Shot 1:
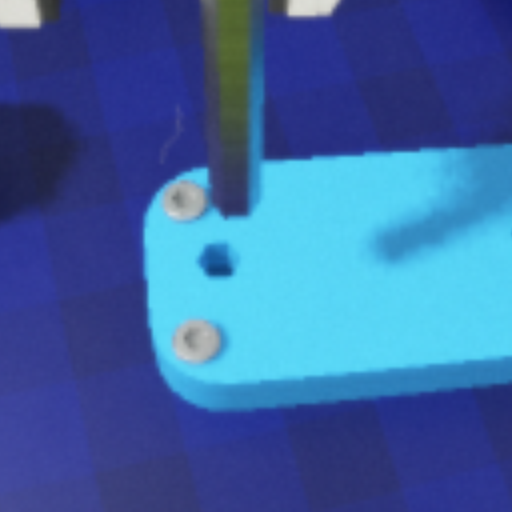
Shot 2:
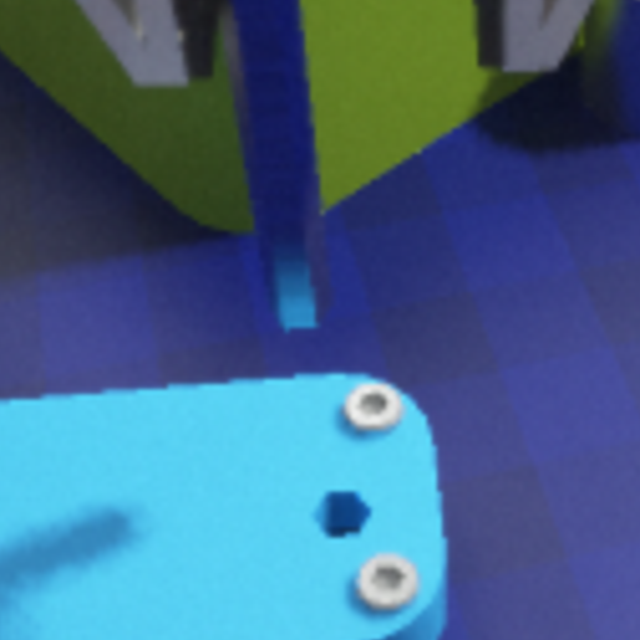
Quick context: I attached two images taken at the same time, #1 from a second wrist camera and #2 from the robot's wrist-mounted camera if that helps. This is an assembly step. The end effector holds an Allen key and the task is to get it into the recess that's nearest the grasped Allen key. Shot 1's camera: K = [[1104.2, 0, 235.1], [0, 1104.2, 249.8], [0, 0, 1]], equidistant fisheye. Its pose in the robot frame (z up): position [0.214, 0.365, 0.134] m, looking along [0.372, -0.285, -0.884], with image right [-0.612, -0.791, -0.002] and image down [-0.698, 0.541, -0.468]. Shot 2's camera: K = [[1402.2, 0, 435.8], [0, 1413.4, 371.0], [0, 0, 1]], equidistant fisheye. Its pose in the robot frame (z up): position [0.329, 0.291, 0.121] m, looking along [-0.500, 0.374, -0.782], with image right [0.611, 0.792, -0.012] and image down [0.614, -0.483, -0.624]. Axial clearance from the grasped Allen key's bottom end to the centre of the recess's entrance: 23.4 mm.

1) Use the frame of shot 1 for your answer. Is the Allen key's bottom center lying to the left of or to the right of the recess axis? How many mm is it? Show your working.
Bottom at [235, 202], recess at [219, 260]
Gap along the axis ≈ 23.4 mm
Pushed straight in, it lands at [235, 297]
Its miss has a component of 16.1 px to the right
Scale that way ≈ 7.97 px/mm
Offset = 16.1 / 7.97 = 2.0 mm
Answer: right, 2.0 mm

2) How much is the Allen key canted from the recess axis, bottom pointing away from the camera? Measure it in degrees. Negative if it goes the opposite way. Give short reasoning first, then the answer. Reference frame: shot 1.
Bottom at [235, 202]
20 mm back along its center line: [233, 74]
If it were straight, that would be at [234, 90]
The difference has a component of 16.4 px further from the camera
At about 8.81 px/mm, that's 16.4 / 8.81 = 1.9 mm
Its rear end leans asin(1.9 / 20) = 5° that way, so its bottom points nearer to the camera
Answer: -5

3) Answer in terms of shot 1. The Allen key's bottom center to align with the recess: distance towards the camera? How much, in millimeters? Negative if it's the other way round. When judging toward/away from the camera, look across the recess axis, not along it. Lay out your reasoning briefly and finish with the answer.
Shot 1: bottom at [235, 202], recess at [219, 260]
Shot 2: bottom at [301, 307], recess at [342, 513]
Let g be the gap along the axis, d the offset away from shot 1's camera, and s the offset to the right in shot 1
s ≈ 2.0 mm
In shot 1 it looks 6.0 mm out along the axis: 0.46 g + 0.89 d - 0.01 s = 6.0
In shot 2 it looks 17.3 mm out along the axis: 0.55 g - 0.83 d + 0.1 s = 17.3
Solving: g = 23.2 mm, d = -5.2 mm
Answer: -5.2
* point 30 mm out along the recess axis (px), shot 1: [214, 125]
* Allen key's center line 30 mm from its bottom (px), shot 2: [264, 44]
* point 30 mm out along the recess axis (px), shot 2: [317, 301]
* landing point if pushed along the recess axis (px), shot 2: [322, 468]
